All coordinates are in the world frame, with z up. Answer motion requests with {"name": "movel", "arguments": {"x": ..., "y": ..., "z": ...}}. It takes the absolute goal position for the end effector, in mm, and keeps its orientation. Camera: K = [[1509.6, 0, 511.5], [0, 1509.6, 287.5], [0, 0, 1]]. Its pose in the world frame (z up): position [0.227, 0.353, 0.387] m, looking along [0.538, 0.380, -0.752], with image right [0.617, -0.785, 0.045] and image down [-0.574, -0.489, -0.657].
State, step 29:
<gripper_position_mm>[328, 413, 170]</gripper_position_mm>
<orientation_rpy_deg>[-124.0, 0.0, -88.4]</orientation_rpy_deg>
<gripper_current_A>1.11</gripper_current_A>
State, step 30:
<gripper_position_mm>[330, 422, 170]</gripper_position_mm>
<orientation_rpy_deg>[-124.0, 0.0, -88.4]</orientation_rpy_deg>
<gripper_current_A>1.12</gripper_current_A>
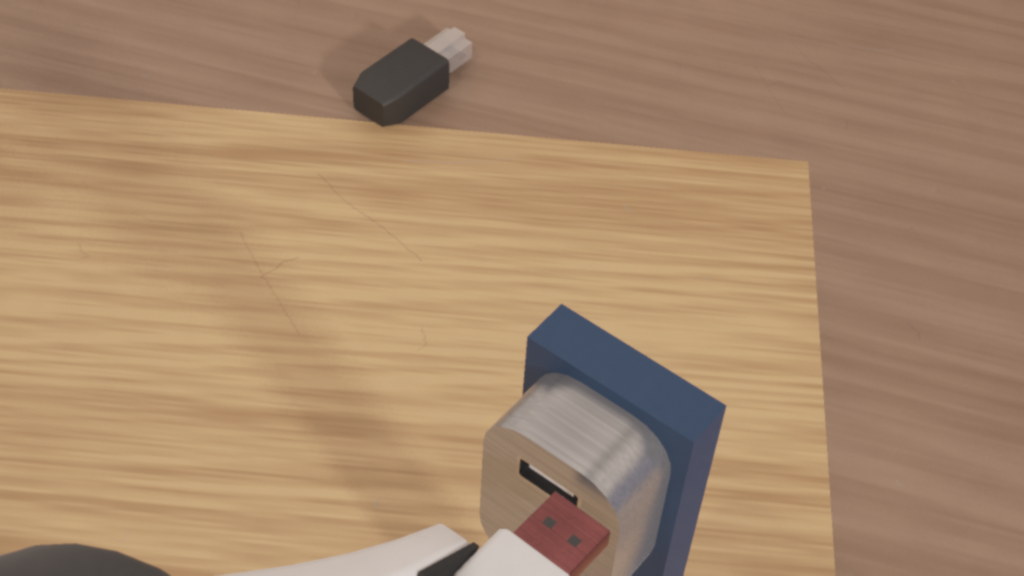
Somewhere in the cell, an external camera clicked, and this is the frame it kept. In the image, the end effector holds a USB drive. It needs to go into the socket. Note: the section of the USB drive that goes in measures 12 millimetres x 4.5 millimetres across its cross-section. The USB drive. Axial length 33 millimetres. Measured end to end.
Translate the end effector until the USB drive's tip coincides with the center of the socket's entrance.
{"name": "movel", "arguments": {"x": 333, "y": 431, "z": 167}}
